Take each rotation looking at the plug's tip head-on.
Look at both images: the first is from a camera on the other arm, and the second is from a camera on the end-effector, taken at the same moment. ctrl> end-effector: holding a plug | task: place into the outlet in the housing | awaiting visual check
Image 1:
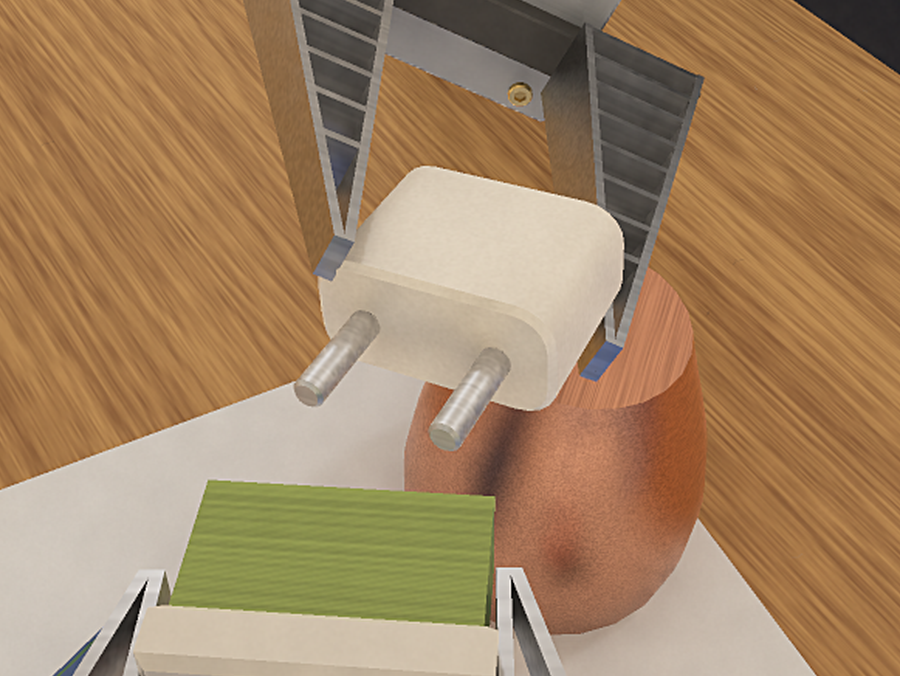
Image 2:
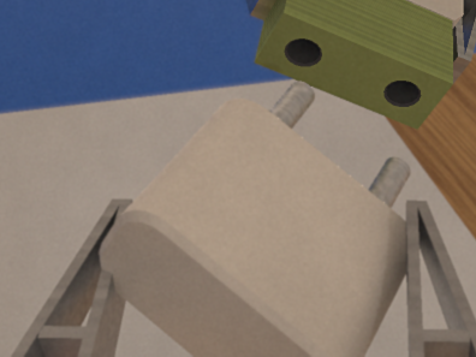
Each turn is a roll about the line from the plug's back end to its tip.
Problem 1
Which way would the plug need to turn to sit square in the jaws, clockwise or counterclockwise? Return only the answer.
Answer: Clockwise

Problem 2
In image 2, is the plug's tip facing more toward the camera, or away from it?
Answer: Away
